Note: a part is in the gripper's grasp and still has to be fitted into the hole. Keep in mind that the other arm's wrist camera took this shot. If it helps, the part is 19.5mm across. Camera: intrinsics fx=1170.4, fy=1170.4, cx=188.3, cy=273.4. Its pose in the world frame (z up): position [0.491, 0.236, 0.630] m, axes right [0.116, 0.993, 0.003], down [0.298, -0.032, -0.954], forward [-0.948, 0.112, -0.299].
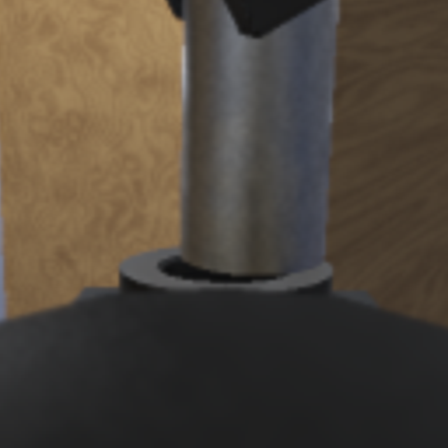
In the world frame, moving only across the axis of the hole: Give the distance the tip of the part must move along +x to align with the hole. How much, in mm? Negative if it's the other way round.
-26

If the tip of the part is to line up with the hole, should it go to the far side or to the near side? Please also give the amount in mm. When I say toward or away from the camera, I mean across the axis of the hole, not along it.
Unclear from this view: somewhere between 24 mm to the far side and 35 mm to the far side. I'd look again from closer, or from another side.

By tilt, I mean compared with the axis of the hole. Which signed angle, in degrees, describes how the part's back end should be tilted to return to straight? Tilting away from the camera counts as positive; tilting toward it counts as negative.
+3°

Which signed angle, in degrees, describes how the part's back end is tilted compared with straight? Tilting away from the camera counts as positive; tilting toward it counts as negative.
-3°

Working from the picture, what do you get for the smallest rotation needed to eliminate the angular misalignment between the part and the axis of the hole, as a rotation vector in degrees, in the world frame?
[0, -3, 0]

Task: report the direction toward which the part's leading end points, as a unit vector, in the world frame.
[0.02, -0.02, -1.00]

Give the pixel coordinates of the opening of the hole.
[225, 266]

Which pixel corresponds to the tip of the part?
[251, 255]

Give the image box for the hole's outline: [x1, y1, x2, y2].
[161, 252, 290, 282]

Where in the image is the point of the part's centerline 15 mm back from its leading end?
[255, 144]

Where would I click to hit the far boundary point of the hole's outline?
[226, 252]

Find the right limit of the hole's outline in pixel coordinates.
[291, 267]

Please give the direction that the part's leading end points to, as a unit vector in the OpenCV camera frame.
[-0.02, 0.96, 0.28]

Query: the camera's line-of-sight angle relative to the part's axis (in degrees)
75

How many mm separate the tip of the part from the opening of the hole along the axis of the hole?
8 mm

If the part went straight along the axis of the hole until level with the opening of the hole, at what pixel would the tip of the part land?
[250, 310]

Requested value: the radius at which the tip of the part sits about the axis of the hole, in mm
26
